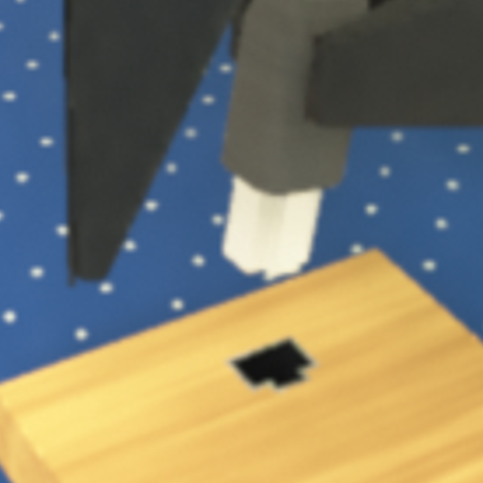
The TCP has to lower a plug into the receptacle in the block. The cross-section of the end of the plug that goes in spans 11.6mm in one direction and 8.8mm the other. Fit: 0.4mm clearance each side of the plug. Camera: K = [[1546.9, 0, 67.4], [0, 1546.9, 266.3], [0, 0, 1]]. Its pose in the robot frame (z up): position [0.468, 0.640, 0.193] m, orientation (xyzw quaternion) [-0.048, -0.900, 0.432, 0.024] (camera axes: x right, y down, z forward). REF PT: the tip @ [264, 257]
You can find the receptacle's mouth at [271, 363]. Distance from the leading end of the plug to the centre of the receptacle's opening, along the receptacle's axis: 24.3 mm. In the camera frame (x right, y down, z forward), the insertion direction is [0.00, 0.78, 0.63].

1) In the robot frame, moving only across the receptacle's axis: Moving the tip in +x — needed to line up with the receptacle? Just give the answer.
no

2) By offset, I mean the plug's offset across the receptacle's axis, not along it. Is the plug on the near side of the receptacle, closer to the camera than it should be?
Yes

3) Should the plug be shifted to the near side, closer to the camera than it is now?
No

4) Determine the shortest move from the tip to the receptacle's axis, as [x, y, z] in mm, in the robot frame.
[-3.5, -1.6, 0.0]

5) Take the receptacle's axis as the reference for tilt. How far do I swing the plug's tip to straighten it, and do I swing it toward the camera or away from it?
10°, away from the camera
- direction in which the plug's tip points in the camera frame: [-0.10, 0.87, 0.48]

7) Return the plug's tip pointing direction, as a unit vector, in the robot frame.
[0.12, 0.15, -0.98]

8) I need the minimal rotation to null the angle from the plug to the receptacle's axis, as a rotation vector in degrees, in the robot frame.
[-9, 7, 0]

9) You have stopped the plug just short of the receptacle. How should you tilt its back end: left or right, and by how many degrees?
Left, 4°

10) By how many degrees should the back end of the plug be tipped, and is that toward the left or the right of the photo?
4°, toward the left.
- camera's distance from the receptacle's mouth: 26.4 cm
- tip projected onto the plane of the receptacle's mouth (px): [253, 370]
